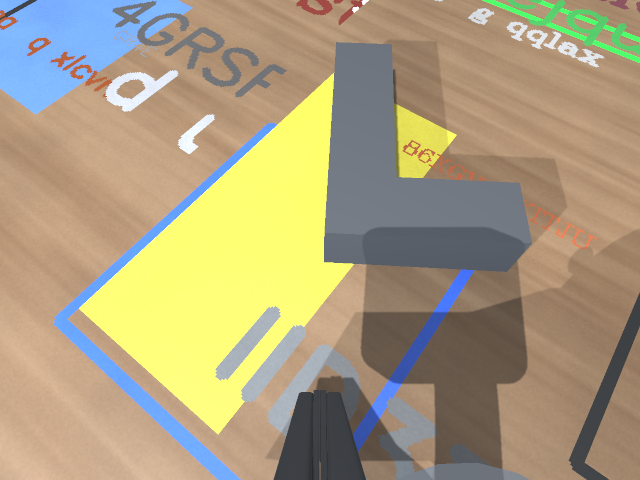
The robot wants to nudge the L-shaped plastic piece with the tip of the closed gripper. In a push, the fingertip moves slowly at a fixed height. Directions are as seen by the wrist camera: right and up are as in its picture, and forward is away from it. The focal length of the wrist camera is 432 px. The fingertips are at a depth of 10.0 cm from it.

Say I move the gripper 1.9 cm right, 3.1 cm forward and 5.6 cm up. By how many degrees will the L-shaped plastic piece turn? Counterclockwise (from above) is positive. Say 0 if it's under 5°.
0
